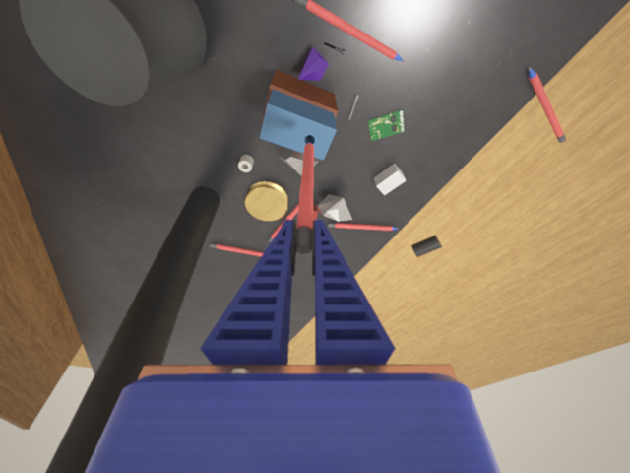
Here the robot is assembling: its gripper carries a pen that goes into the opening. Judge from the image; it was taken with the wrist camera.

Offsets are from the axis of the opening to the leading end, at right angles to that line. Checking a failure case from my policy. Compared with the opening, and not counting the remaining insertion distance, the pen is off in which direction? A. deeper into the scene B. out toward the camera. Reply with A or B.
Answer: B

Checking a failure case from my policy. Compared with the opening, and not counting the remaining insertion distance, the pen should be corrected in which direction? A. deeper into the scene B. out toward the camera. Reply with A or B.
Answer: A

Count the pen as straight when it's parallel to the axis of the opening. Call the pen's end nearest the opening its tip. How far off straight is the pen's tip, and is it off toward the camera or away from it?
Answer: 5°, away from the camera
